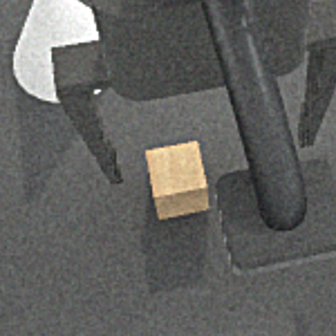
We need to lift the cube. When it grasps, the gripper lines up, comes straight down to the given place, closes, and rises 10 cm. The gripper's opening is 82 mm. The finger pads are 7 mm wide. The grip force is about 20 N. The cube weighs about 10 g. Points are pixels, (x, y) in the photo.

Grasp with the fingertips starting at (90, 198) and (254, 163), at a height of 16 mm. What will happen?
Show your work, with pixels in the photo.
Way in: clear.
The fingers overlap it by 10 mm from their tips.
Width at the pads: 25 mm
Once gripped, the pads press on it head-on.
Weight: about 10 g
Center of mass: (177, 180), 1 mm horizontally from the middle of where it's gripped
The pads can hold that.
Answer: It's held firmly, and lifts cleanly.
